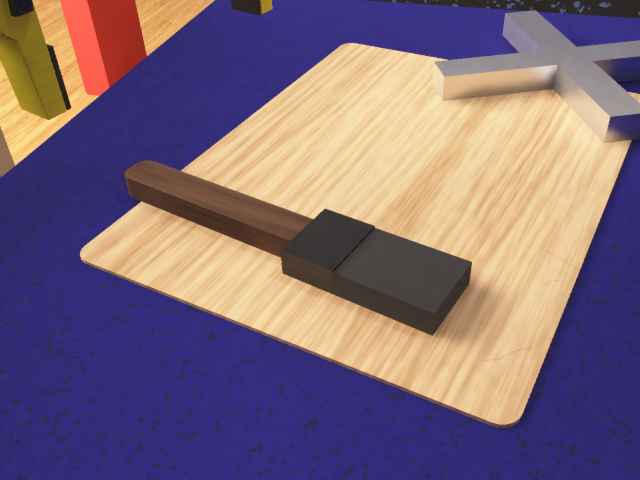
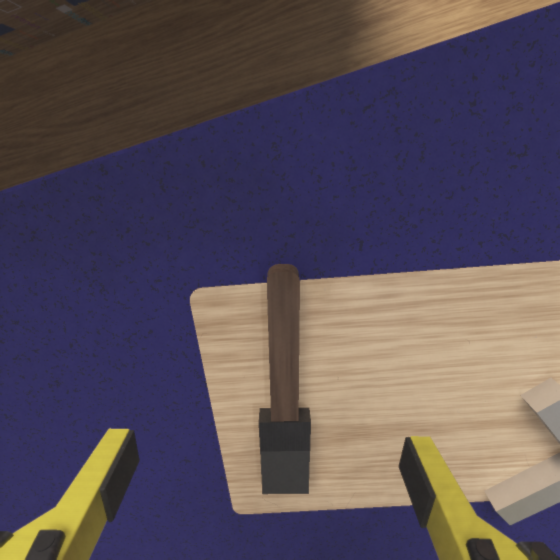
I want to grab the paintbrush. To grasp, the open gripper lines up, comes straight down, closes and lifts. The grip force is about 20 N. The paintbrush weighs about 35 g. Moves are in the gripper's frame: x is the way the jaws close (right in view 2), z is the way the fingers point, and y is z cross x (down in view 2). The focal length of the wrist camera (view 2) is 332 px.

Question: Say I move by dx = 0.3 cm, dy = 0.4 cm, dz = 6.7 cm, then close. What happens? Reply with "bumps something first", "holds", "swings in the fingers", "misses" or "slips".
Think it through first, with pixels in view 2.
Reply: Open fingertips: (190, 351) and (367, 356)
Their height above the table: 1.7 cm
Way in: clear.
Between the pads: nothing. They close 0.5 cm short of it.
Answer: misses

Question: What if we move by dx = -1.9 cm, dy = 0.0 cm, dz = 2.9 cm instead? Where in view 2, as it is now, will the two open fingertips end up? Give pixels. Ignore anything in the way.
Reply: (121, 391) and (340, 396)

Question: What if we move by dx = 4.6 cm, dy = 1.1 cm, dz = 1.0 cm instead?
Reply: (257, 446) and (493, 452)

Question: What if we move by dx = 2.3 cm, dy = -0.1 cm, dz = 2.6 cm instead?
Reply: (210, 397) and (432, 403)

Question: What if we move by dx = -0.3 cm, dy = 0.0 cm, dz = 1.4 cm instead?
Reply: (143, 417) and (383, 423)

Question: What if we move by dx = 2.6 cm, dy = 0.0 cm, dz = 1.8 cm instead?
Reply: (214, 411) and (446, 416)

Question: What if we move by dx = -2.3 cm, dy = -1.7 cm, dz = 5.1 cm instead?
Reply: (127, 334) and (329, 339)

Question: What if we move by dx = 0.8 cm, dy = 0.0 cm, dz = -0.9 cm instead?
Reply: (148, 467) and (430, 474)
